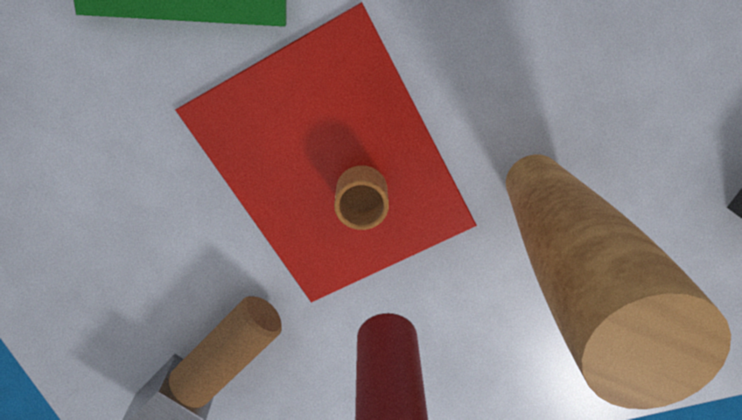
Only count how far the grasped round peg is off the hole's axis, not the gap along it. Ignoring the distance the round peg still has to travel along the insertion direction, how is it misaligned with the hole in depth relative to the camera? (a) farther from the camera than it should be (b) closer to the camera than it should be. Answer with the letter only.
a
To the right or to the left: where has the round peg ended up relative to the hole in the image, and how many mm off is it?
To the right, 8.1 mm
